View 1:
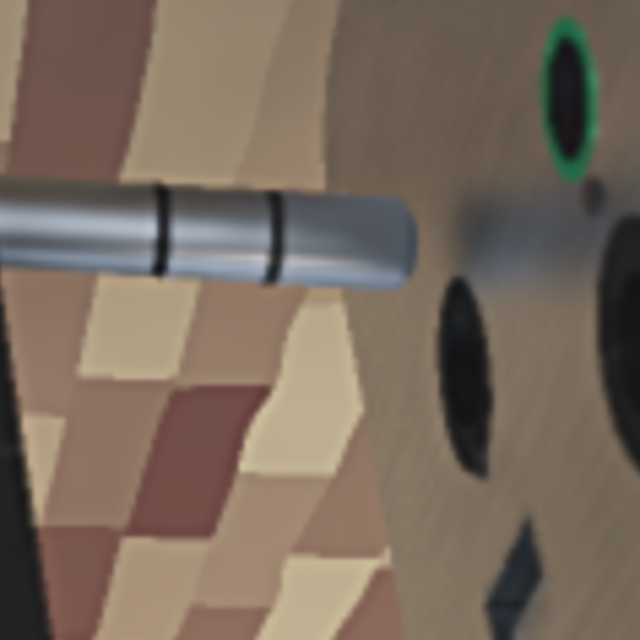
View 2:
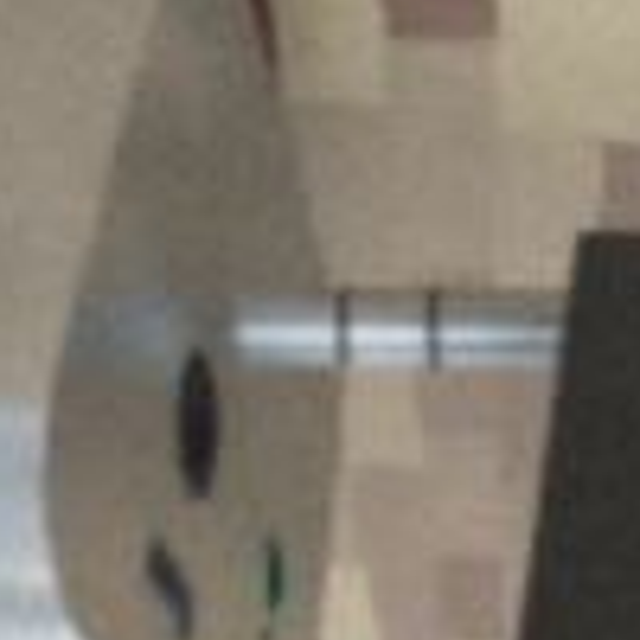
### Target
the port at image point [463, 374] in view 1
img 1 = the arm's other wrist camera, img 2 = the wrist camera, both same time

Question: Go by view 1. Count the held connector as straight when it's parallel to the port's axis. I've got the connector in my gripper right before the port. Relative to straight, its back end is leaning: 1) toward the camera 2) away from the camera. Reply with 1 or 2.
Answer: 1

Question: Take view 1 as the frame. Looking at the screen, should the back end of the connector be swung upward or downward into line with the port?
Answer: downward

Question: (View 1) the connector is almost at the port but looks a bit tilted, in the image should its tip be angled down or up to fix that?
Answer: its tip should be angled up.

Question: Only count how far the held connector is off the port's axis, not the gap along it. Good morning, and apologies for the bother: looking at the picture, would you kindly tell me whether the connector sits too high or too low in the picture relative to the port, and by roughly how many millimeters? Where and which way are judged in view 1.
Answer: Too high, by 8.5 mm

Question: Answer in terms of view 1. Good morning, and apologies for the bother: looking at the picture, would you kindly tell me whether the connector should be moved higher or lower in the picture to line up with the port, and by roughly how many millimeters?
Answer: Lower, by 8.5 mm

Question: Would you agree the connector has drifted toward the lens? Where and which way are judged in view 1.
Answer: No
